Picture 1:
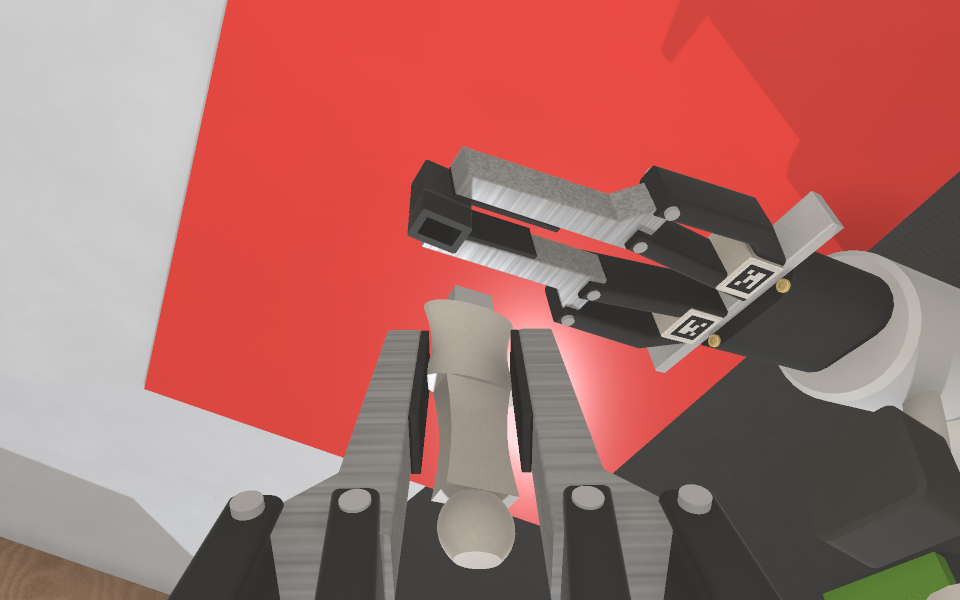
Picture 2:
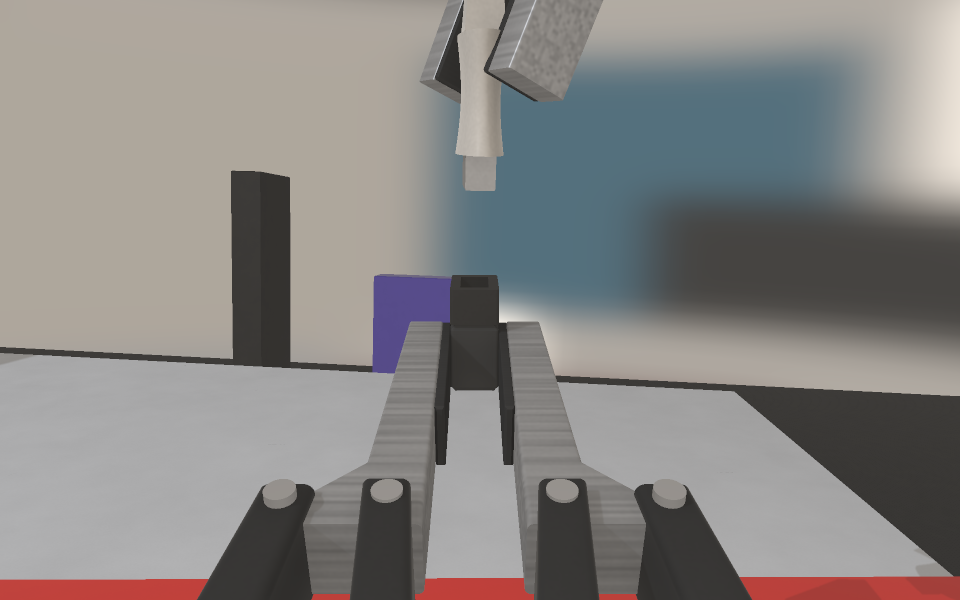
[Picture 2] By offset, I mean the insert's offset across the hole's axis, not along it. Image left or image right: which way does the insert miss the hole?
Image right
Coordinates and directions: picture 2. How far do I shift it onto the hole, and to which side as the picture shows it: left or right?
1 mm to the left
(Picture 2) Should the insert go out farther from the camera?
Yes
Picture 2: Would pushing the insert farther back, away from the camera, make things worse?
No
